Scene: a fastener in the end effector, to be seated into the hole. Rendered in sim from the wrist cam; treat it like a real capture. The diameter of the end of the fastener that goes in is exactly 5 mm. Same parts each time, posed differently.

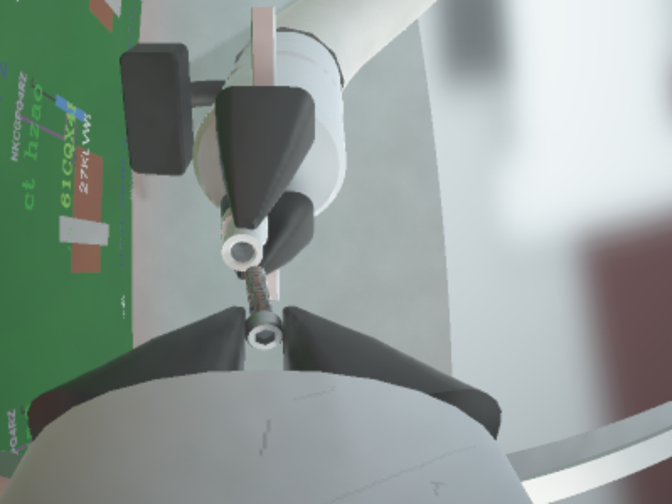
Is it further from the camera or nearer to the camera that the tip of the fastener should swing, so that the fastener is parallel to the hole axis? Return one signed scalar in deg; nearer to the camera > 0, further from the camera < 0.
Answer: -6.4
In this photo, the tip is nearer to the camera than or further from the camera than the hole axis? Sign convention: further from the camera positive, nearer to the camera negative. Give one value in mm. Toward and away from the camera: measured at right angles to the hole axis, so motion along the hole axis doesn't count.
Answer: -2.5
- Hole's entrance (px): (242, 253)

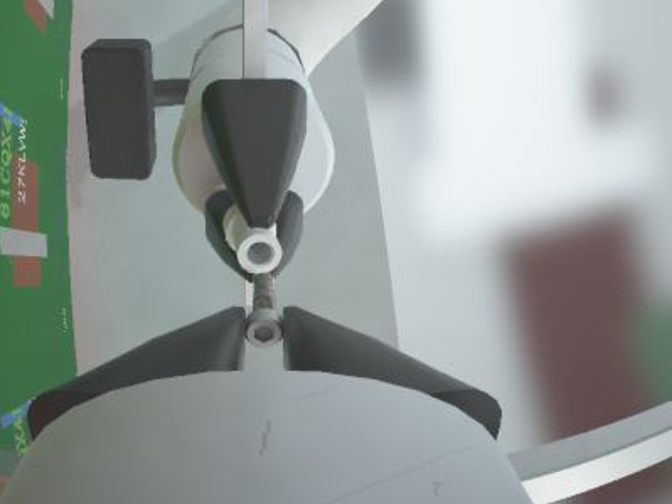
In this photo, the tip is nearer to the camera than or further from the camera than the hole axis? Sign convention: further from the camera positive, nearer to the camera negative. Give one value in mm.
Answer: 3.8
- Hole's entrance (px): (259, 254)

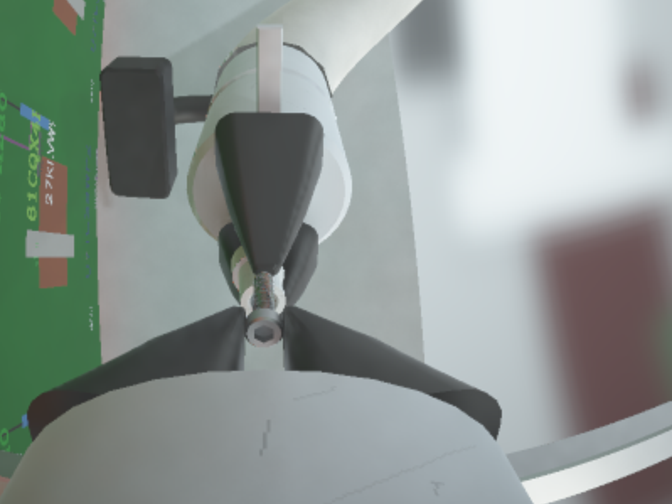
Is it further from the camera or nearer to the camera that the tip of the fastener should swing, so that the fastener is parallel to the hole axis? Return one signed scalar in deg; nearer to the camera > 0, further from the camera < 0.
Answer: 1.1
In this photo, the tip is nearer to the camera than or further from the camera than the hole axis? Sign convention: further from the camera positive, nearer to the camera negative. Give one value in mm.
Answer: -7.2
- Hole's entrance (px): (263, 302)

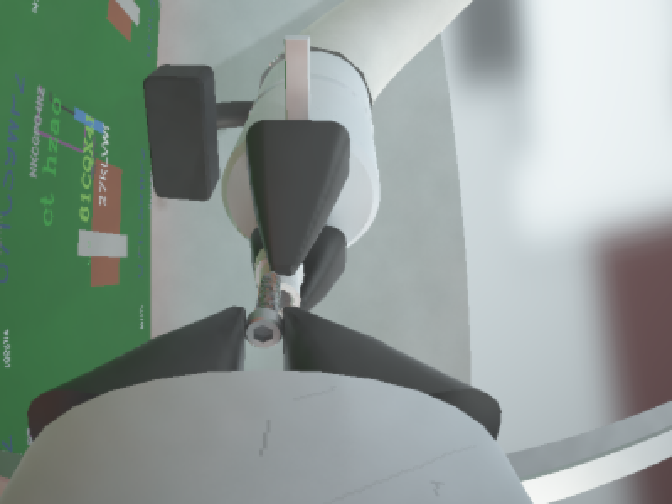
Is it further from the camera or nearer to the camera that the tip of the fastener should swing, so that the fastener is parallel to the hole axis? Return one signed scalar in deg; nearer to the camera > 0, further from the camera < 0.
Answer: -0.2
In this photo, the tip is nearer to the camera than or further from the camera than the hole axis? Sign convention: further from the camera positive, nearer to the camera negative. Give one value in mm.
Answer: -10.8
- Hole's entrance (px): (278, 300)

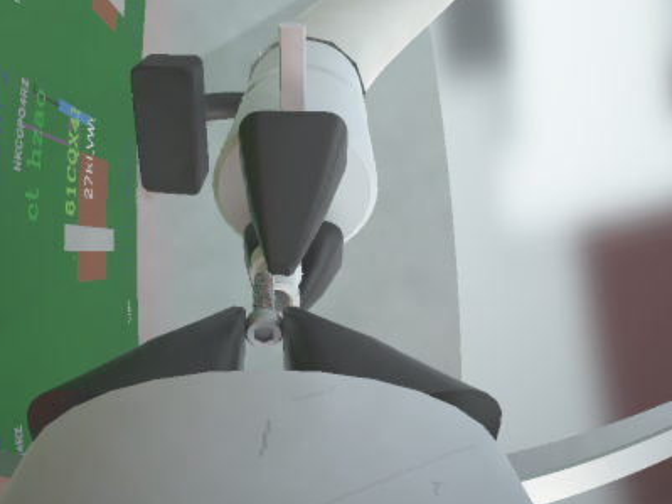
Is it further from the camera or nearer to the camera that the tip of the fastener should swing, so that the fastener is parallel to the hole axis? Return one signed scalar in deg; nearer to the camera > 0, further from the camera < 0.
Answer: 0.0
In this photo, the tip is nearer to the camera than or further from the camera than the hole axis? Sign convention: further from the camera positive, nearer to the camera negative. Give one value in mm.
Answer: -7.8
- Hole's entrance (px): (277, 302)

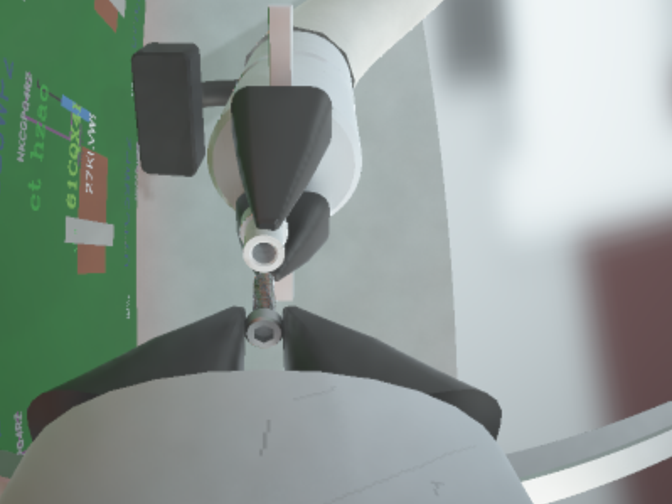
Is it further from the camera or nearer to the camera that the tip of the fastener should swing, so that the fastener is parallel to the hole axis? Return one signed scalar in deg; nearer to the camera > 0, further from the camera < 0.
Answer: 0.0
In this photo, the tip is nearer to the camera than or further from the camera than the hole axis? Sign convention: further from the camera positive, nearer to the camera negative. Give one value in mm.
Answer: 0.0
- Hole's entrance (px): (263, 254)
